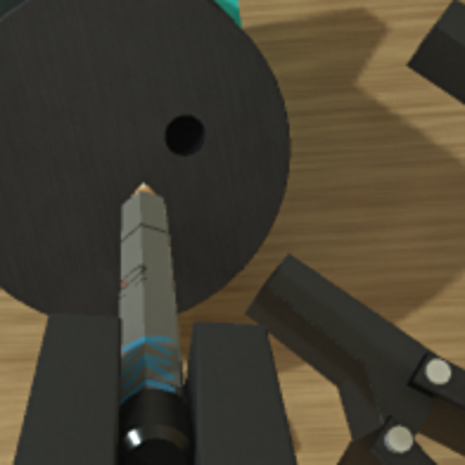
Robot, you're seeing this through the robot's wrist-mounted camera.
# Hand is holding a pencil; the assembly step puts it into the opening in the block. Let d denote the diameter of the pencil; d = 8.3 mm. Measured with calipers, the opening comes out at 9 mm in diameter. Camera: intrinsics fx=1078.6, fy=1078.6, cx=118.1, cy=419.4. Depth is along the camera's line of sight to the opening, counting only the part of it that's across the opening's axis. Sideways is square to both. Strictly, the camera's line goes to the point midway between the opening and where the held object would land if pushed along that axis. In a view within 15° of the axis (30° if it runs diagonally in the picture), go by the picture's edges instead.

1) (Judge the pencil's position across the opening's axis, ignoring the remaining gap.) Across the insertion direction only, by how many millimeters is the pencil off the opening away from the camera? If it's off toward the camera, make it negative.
-4.5 mm
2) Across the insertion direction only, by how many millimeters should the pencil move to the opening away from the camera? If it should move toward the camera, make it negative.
+4.5 mm
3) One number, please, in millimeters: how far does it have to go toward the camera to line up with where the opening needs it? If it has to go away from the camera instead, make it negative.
-4.5 mm
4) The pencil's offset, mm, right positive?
-11.2 mm
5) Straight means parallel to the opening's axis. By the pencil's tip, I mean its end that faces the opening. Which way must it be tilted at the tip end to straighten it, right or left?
left
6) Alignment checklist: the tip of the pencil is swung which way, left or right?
right
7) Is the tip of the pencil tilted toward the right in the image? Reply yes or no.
yes
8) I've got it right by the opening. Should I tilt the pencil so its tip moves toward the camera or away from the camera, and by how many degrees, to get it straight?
Tip toward the camera, 3°
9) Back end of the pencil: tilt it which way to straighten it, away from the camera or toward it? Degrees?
Away from the camera, 3°
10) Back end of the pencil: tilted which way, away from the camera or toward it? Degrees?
Toward the camera, 3°
